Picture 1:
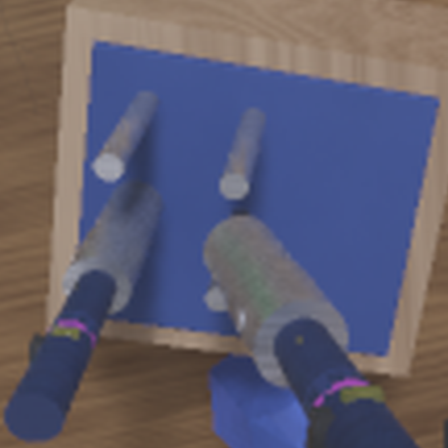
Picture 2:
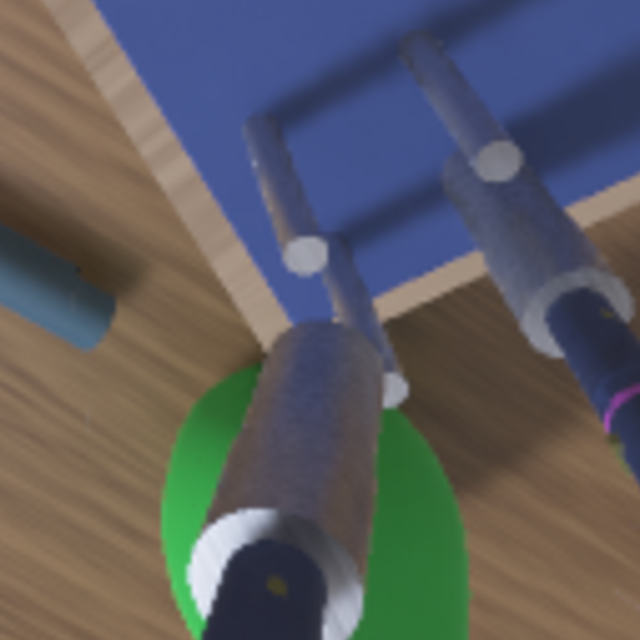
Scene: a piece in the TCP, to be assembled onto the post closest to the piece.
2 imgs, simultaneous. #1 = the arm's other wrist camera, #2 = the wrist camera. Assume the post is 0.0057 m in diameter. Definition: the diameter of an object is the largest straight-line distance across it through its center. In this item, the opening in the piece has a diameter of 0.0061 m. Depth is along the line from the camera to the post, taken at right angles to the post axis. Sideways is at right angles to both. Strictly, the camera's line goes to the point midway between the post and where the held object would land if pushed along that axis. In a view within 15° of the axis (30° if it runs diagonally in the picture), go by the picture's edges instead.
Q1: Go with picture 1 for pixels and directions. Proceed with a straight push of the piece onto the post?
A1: Not yet. Swing the piece's back end 16° left and 12° to the far side, pivoting on its leading end. Shift the piece 4.0 mm left and 2.1 mm to the far side. Then push it straight on.
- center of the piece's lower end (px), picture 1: (239, 249)
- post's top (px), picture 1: (234, 186)
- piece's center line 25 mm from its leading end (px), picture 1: (274, 303)
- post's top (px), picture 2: (306, 255)
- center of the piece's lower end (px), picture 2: (324, 373)
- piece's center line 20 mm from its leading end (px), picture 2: (303, 461)
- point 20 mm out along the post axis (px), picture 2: (337, 343)
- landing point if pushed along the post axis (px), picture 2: (279, 236)
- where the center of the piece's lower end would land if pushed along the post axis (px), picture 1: (256, 182)

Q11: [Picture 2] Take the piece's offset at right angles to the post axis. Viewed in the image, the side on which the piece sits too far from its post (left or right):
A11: Left

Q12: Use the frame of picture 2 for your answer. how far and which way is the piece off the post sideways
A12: 2.4 mm left

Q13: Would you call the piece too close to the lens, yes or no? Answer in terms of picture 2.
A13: Yes

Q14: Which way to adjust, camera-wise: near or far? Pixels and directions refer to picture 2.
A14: Far.
